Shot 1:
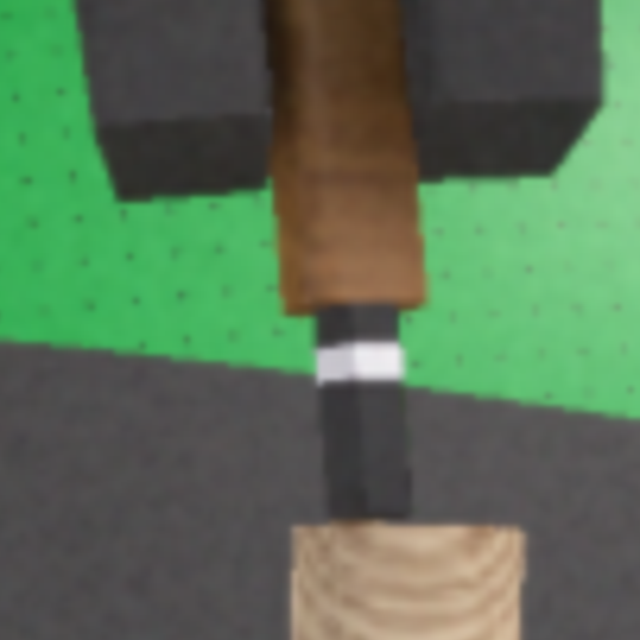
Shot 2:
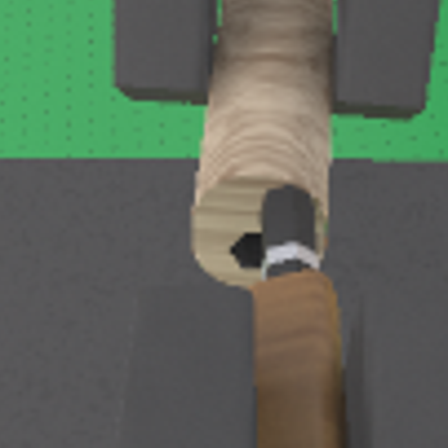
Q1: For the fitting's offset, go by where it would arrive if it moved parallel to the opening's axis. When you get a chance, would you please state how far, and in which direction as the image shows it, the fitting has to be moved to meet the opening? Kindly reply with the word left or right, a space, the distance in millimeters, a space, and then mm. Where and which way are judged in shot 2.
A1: left 2.5 mm

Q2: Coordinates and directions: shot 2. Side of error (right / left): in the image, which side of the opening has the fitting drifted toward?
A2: Right

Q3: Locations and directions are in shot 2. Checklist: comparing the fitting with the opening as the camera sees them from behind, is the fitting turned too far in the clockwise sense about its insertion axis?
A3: No

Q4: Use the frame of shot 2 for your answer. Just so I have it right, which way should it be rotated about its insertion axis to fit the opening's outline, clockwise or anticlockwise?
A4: Clockwise

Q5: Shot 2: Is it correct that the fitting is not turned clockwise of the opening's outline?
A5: Yes

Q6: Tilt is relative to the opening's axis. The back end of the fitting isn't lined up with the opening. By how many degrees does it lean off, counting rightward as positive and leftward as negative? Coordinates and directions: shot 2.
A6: +5°

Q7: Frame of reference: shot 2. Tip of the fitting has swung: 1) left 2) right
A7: 1

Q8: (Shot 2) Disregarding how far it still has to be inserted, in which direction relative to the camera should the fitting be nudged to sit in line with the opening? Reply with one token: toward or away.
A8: away

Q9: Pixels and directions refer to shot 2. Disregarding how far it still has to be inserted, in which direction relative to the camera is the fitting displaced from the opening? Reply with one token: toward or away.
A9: toward

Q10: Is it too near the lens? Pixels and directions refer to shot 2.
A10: Yes
